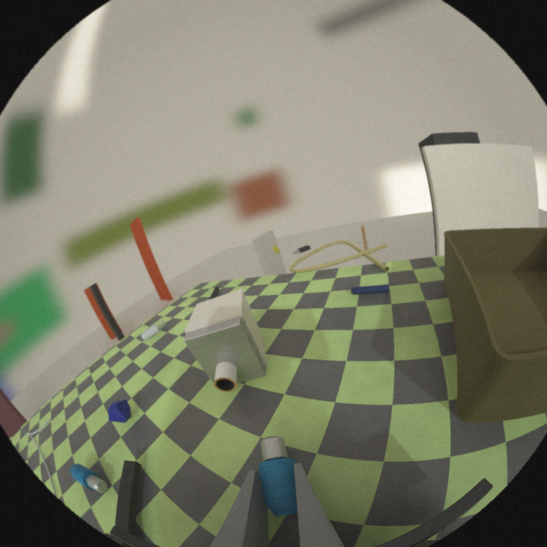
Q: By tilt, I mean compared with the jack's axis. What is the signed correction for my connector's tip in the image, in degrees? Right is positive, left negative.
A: 1.9°

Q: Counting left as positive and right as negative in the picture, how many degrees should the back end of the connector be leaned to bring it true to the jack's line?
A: 1.9°

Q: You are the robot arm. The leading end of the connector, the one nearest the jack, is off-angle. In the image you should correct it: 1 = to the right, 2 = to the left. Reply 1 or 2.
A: 1

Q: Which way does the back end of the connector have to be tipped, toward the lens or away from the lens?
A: Toward the lens

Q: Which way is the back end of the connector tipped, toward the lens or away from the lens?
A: Away from the lens

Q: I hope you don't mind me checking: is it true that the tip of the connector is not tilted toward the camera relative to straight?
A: No

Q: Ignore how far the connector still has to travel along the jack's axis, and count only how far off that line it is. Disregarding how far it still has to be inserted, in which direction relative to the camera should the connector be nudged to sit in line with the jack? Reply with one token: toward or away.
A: away

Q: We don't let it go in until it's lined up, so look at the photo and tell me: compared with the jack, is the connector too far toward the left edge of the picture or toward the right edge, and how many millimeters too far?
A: Toward the right edge, 24.2 mm

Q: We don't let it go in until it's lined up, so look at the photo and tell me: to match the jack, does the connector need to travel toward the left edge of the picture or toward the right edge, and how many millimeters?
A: Toward the left edge, 24.2 mm

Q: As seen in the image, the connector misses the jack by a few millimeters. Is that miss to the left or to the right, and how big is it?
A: To the right, 24.2 mm
